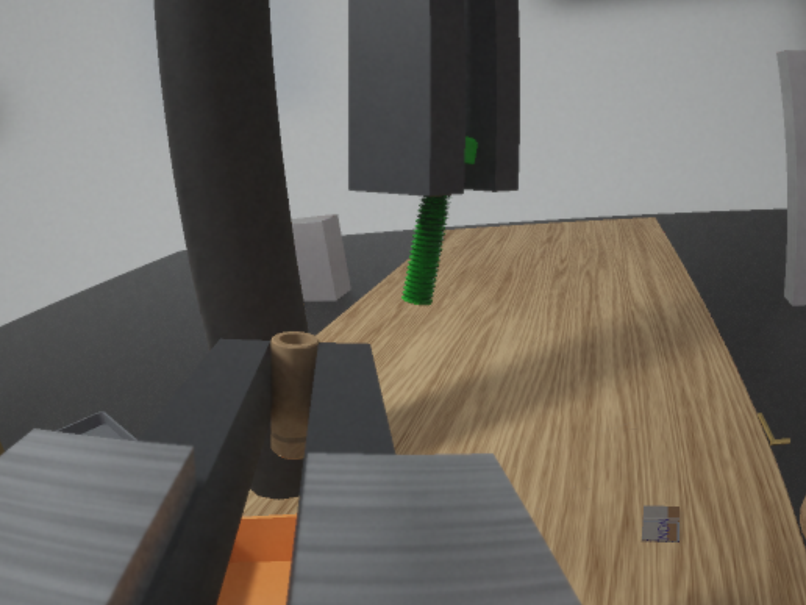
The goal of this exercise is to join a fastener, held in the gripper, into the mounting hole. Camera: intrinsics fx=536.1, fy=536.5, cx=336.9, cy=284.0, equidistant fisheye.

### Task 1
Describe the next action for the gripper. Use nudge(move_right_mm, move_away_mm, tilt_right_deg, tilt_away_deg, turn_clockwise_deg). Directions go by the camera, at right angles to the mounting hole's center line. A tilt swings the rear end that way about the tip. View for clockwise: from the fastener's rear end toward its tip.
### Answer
nudge(-29.7, 1.5, -6, 0, 0)
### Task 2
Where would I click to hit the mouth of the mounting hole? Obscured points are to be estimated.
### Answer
(295, 338)
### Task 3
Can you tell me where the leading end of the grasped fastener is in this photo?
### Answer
(416, 301)
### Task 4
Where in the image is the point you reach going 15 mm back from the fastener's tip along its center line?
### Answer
(427, 241)
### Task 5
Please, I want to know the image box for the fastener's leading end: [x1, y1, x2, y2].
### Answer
[401, 296, 431, 306]
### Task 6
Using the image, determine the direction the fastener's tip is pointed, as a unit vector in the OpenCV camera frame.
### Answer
[-0.15, 0.96, 0.23]
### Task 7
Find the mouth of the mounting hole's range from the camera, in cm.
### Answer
13.7 cm
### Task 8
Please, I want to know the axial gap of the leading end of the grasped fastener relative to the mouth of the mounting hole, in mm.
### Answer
12.3
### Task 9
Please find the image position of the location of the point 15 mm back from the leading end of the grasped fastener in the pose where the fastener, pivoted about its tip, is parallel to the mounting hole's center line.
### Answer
(421, 240)
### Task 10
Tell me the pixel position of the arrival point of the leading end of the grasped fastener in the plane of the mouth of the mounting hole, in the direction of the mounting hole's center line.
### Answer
(411, 348)
